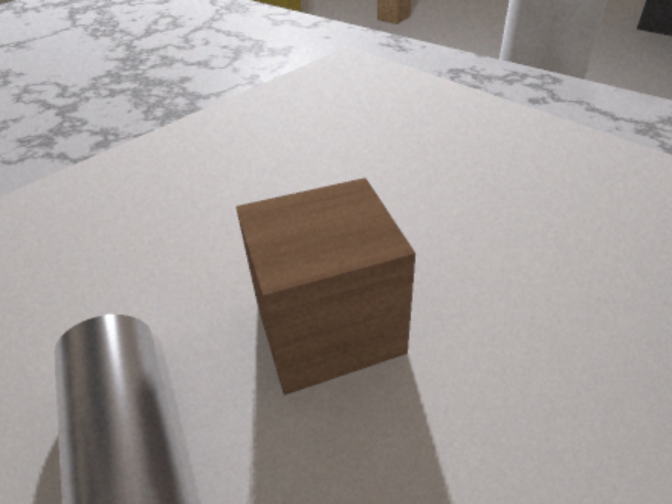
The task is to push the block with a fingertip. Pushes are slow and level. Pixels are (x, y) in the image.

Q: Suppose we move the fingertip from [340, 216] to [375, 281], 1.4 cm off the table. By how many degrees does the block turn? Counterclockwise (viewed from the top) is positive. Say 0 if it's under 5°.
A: -35
